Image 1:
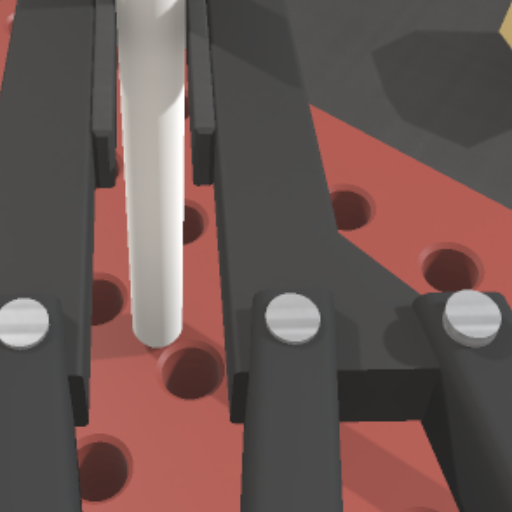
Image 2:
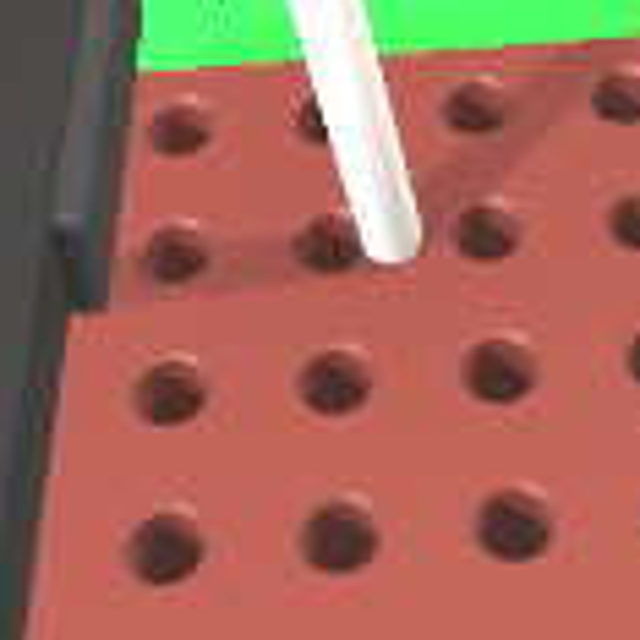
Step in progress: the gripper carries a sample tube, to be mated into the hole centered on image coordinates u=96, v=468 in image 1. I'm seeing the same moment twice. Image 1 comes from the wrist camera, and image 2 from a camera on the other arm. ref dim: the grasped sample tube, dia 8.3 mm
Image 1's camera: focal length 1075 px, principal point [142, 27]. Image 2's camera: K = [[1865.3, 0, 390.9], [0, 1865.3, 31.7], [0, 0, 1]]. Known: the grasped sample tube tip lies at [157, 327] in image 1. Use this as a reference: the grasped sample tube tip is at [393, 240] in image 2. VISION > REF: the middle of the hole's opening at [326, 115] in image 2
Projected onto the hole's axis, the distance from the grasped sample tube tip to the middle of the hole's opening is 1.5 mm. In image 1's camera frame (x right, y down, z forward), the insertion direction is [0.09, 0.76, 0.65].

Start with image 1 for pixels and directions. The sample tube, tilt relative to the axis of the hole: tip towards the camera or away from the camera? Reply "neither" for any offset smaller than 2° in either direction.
away

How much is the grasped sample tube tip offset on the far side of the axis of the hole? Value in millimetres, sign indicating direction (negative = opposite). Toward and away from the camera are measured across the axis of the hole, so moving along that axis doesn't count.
21.3

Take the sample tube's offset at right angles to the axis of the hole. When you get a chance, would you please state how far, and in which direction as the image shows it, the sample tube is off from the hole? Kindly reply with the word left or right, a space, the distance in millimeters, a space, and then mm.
right 13.6 mm

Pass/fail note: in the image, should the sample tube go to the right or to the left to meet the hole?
To the left

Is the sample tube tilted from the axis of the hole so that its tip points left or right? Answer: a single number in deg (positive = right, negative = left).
-3
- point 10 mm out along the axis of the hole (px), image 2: [320, 72]
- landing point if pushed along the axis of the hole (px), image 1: [158, 332]
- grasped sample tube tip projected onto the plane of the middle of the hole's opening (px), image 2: [394, 246]
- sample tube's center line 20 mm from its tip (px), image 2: [369, 157]
